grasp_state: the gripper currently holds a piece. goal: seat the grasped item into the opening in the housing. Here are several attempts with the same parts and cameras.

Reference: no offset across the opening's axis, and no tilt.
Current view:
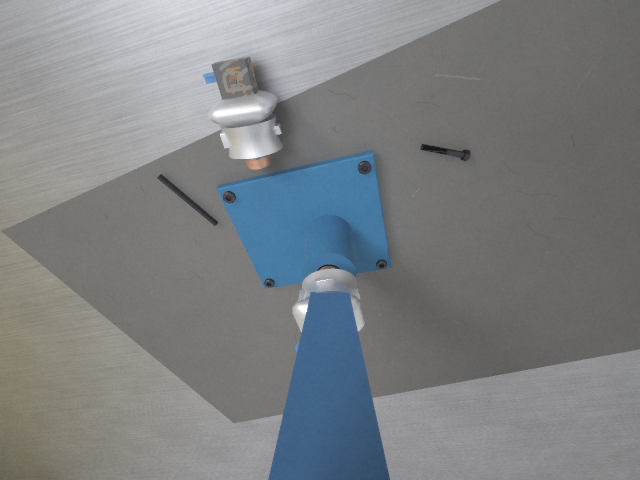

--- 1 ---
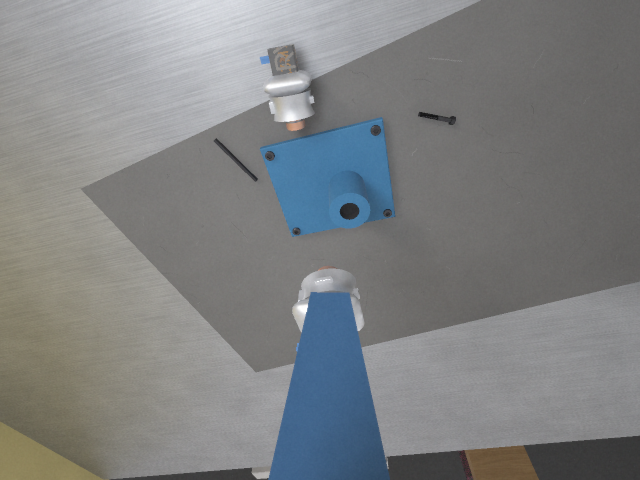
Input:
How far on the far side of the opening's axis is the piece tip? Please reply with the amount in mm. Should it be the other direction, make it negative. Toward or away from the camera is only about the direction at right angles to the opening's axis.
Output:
-1.3
